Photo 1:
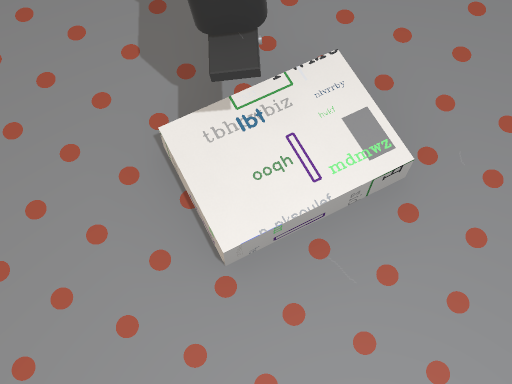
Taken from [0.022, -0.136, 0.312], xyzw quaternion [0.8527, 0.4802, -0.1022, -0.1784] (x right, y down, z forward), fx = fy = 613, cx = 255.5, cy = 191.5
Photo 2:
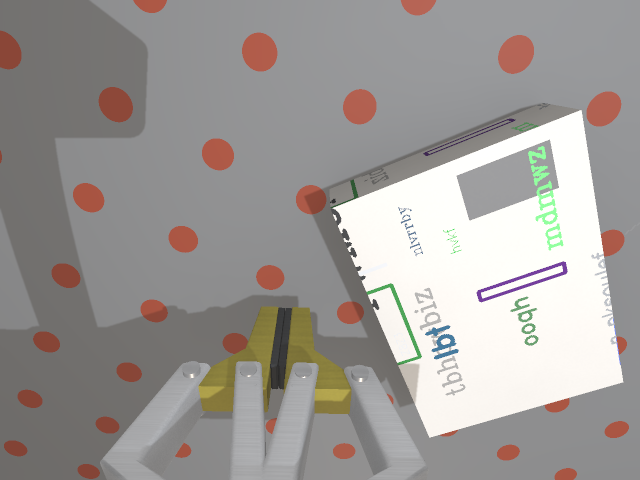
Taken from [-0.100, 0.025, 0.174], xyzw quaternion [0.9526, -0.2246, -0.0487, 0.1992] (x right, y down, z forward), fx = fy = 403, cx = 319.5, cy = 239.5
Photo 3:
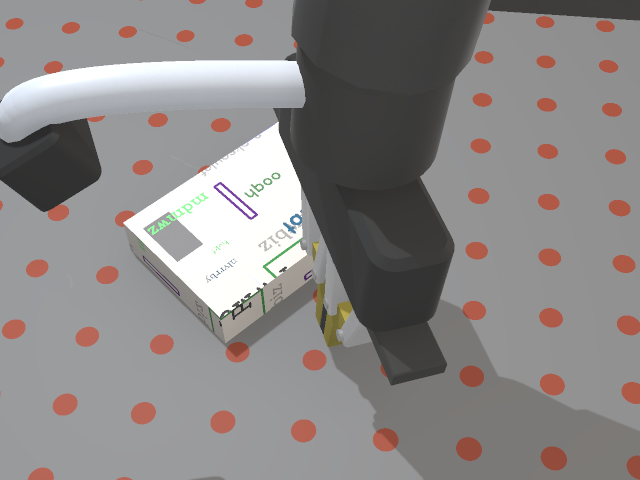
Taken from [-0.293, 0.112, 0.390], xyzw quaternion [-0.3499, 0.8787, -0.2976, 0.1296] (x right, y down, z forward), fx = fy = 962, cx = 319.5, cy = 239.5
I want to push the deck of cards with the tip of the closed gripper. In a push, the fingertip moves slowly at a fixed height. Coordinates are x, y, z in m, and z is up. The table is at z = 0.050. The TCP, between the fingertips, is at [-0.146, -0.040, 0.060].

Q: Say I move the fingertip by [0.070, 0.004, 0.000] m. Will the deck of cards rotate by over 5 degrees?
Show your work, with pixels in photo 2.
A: The push goes from [285, 318] to [481, 221].
In photo 2, it goes mostly right.
The center of mass is at [480, 288].
The push's line passes above the center of mass.
Pushing right, above the center of mass, turns it clockwise.
Answer: Yes
